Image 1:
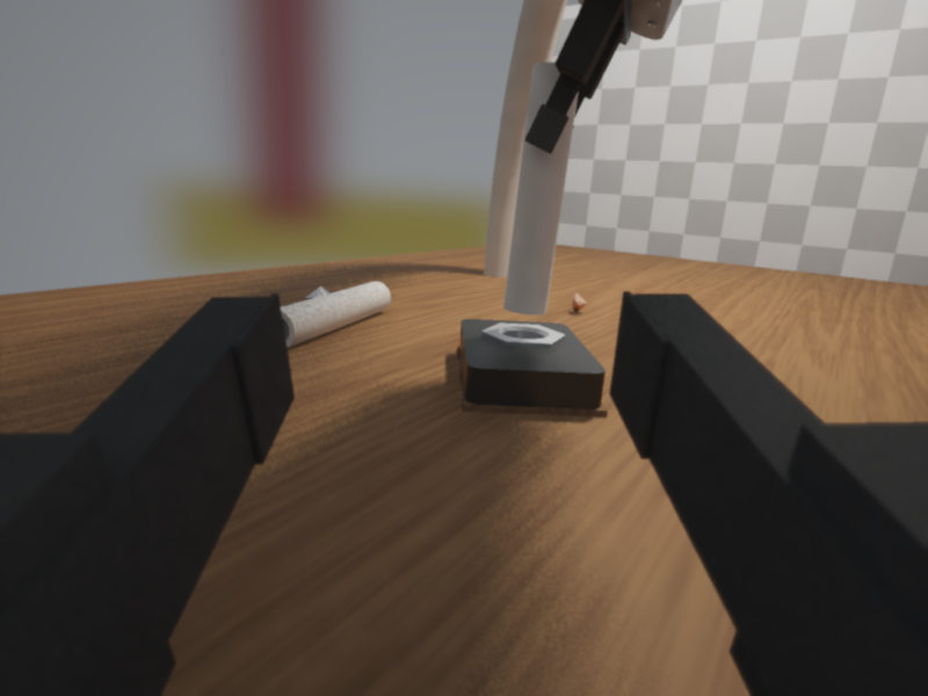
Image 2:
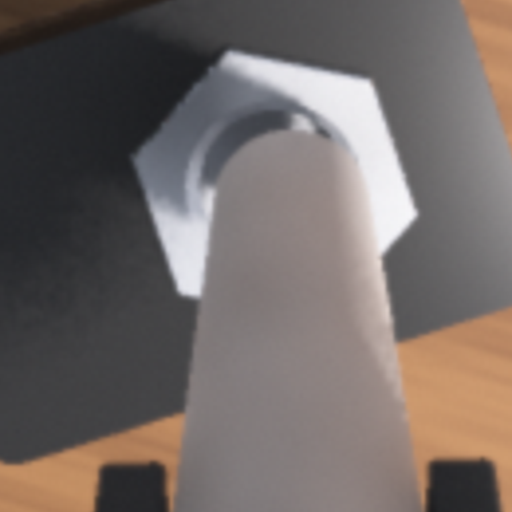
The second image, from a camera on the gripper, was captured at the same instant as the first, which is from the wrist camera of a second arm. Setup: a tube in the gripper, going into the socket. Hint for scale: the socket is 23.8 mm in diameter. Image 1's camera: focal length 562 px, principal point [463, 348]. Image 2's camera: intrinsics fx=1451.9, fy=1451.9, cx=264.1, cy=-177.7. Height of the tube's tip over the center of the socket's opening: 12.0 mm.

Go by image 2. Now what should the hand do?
Tilt the tube's back end 2 degrees toward the viewer, pivoting on its tip. Move the tube 3 mm to the left and 1 mm away from the viewer. Then guide it straight in.
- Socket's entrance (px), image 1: [523, 332]
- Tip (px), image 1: [524, 309]
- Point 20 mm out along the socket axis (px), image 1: [526, 296]
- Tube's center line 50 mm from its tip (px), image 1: [537, 216]
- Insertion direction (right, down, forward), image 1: [-0.06, 0.96, 0.28]
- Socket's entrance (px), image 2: [274, 188]
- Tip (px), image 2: [291, 206]
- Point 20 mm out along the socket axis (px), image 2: [272, 231]
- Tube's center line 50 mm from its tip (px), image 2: [294, 364]
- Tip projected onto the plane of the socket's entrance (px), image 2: [291, 181]
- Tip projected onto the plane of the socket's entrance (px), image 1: [522, 331]
